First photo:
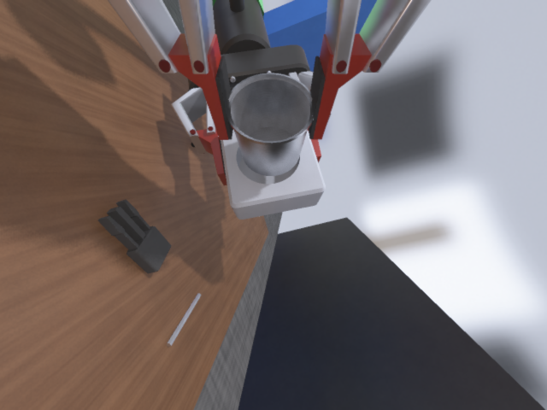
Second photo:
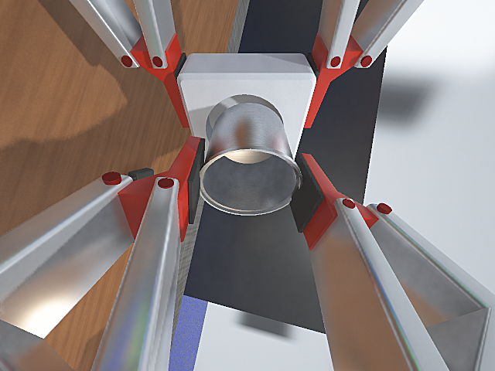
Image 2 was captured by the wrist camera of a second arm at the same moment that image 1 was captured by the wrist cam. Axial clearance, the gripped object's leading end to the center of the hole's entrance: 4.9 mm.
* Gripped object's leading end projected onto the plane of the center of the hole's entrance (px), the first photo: (270,154)
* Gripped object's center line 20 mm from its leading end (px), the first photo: (270,131)
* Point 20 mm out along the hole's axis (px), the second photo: (244,155)
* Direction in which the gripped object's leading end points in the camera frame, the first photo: [0.00, 0.32, 0.95]

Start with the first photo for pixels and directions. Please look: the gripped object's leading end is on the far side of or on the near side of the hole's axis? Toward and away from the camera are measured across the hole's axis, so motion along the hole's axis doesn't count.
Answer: Far side

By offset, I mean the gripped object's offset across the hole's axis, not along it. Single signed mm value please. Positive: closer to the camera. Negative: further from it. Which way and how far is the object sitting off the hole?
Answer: -1

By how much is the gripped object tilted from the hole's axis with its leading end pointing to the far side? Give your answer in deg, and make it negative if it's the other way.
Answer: 0
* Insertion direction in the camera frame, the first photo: [0.00, 0.32, 0.95]
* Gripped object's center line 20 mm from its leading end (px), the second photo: (248,160)
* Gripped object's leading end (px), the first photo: (270,150)
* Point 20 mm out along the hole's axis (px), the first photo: (267,137)
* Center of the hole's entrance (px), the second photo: (244,134)
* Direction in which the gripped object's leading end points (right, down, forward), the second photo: [-0.01, -0.81, 0.59]
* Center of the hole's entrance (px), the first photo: (268,155)
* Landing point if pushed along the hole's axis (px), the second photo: (248,133)
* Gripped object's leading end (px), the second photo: (248,137)

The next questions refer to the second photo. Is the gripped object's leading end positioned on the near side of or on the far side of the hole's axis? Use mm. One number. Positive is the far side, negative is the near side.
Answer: -1

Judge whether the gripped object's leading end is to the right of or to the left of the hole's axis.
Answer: Right

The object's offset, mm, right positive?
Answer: 2 mm
